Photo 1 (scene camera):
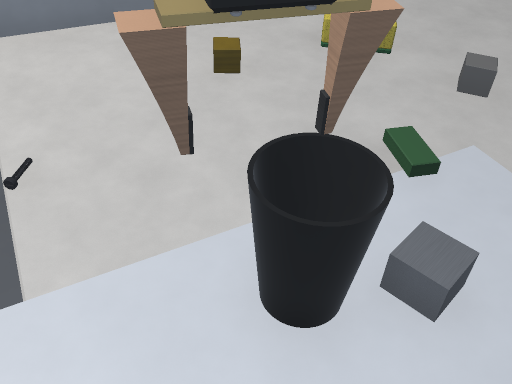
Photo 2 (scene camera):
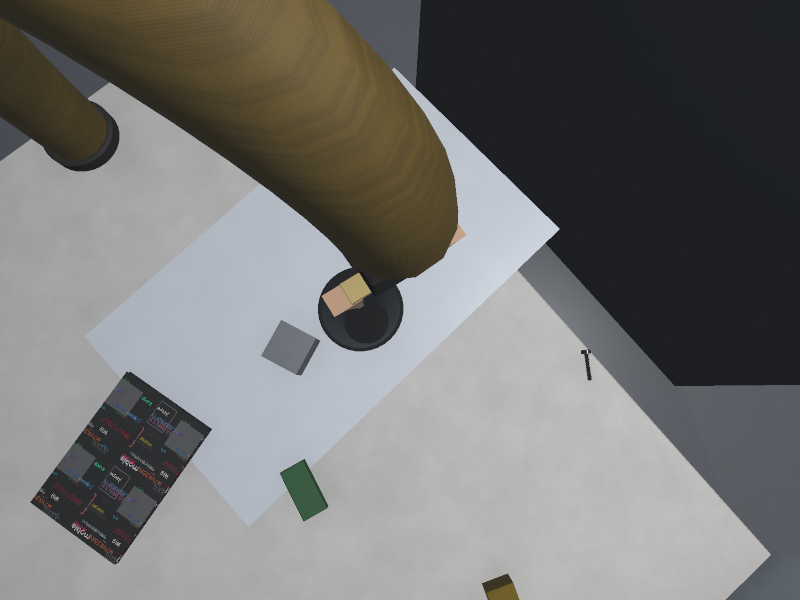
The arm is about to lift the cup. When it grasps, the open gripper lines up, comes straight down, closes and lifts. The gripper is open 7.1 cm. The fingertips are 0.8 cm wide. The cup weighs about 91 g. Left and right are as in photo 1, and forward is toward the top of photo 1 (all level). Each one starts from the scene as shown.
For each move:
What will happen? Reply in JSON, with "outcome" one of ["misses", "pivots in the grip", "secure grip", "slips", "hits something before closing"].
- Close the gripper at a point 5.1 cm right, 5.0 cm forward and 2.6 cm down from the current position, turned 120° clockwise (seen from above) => {"outcome": "misses"}
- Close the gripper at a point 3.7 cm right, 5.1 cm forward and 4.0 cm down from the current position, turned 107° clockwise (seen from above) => {"outcome": "secure grip"}
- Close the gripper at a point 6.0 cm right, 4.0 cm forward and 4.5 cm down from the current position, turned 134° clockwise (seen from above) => {"outcome": "secure grip"}
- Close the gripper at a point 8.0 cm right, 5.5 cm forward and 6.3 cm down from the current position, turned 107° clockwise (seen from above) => {"outcome": "hits something before closing"}
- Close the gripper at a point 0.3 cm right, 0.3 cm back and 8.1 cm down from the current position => {"outcome": "secure grip"}
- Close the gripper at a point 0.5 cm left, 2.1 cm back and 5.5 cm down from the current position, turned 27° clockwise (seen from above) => {"outcome": "hits something before closing"}
